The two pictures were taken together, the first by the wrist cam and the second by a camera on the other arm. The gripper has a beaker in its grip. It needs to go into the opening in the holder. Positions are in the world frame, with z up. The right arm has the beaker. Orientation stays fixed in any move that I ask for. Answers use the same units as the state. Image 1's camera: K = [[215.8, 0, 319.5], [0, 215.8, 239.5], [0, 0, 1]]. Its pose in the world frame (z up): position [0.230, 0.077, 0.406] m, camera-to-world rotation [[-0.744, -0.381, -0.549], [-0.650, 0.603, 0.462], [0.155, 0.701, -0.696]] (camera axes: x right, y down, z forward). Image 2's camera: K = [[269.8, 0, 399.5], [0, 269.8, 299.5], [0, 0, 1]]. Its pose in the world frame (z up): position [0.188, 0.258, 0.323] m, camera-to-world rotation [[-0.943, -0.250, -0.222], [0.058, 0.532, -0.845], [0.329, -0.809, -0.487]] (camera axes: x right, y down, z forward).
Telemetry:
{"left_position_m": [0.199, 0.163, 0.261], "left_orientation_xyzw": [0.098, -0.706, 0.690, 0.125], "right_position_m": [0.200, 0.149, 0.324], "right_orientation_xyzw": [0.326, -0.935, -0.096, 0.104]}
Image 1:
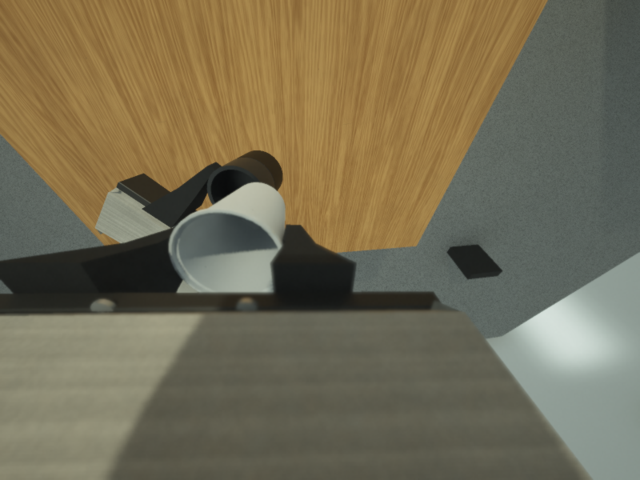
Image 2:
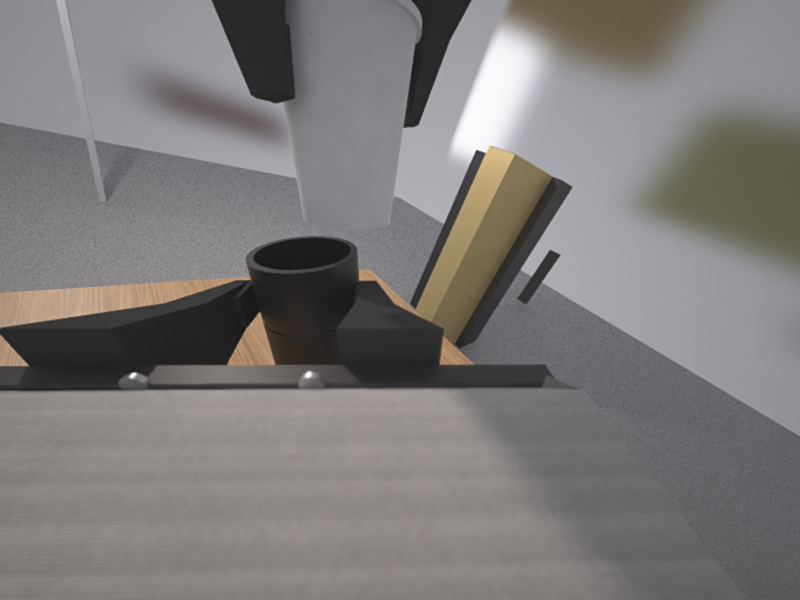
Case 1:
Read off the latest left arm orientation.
[0.098, -0.706, 0.690, 0.125]
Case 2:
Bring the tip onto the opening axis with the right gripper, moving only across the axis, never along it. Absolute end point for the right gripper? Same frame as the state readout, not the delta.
[0.215, 0.158, 0.319]
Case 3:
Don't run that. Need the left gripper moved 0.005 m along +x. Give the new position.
[0.204, 0.163, 0.261]
